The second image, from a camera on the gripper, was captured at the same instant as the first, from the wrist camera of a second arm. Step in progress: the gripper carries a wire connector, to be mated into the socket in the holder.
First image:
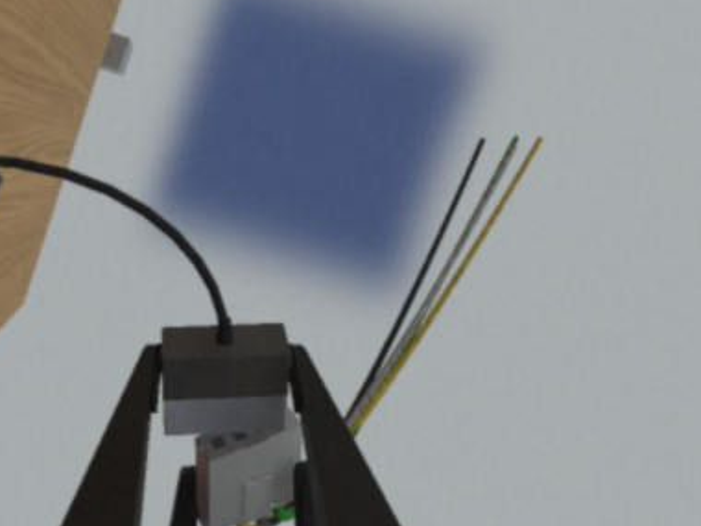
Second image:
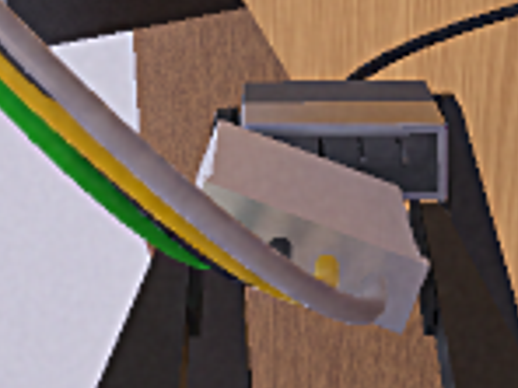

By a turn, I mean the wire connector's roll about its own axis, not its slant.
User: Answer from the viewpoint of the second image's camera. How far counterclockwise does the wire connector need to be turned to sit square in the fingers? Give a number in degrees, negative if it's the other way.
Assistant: 22
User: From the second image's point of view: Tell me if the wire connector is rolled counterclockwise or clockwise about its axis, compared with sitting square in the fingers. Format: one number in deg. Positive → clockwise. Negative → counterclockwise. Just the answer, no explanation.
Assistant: 22
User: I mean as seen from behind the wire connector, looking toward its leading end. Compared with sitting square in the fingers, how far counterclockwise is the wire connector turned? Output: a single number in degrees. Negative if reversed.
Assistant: -22
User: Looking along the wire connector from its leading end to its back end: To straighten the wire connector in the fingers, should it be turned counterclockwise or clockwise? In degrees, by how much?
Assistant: Clockwise, 22 degrees
